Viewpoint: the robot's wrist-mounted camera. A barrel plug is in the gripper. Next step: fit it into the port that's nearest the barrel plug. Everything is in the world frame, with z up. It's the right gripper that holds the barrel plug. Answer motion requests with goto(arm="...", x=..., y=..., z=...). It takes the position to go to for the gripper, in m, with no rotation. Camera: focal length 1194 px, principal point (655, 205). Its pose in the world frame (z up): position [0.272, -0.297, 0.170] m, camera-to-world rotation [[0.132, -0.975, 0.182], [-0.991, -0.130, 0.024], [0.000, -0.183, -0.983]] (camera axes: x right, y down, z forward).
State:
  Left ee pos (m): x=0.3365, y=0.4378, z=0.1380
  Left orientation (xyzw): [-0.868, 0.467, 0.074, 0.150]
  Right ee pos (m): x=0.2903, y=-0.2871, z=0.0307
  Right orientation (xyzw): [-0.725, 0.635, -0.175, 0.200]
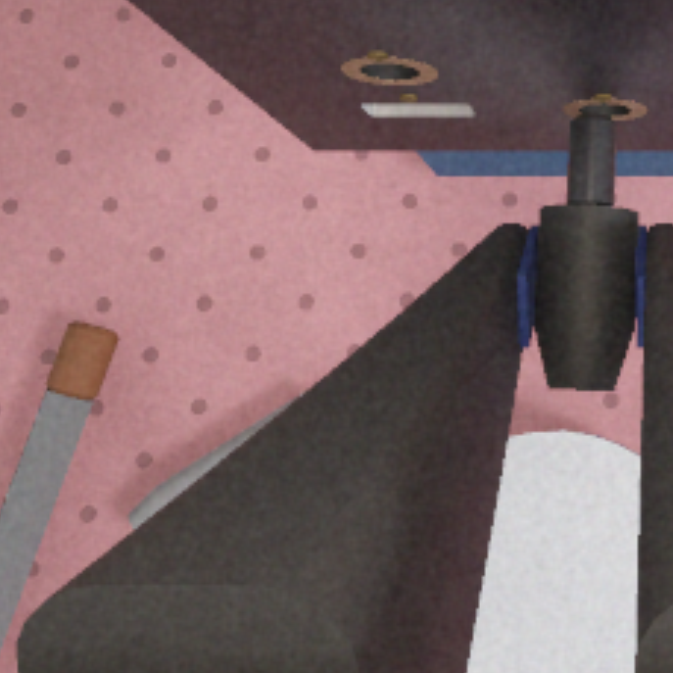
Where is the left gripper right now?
x=0.3365, y=0.4378, z=0.1380
